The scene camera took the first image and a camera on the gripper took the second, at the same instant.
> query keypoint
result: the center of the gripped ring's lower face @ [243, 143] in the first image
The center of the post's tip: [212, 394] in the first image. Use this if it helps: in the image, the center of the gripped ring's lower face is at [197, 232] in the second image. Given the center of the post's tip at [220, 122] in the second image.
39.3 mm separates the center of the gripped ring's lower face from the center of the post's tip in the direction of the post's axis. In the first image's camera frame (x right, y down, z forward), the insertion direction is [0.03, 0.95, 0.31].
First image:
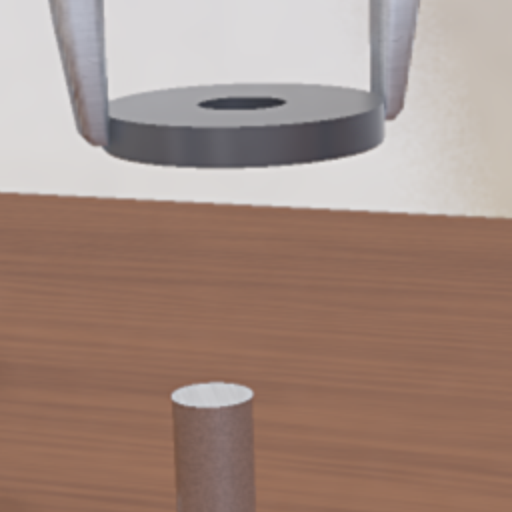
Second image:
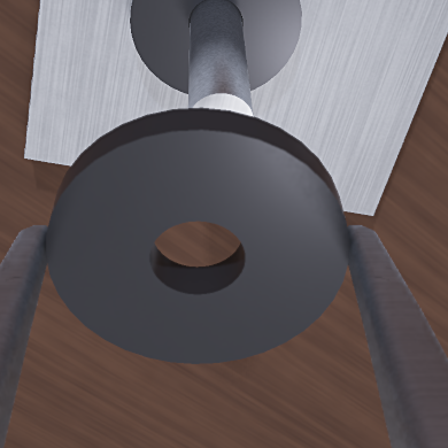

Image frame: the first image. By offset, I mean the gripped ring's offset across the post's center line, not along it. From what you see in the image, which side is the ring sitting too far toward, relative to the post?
The right

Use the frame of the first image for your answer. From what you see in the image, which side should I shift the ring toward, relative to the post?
The left

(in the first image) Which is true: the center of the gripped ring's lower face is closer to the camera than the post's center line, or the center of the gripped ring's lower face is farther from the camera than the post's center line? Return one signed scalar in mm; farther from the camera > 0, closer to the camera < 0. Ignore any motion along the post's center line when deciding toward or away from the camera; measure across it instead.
-3.6

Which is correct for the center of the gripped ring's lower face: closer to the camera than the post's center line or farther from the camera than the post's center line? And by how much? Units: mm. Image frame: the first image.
3.6 mm closer
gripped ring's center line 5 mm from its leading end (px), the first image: [242, 108]
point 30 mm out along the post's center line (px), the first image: [205, 202]
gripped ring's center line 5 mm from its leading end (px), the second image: [197, 255]
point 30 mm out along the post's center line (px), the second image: [225, 221]
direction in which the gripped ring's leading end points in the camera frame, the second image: [0.00, -0.53, 0.85]
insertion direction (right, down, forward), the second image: [0.00, -0.53, 0.85]
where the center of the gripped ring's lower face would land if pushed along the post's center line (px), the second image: [197, 97]
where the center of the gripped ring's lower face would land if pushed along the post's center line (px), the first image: [250, 400]

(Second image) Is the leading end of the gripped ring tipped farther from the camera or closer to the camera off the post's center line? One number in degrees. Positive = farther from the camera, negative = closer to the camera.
0
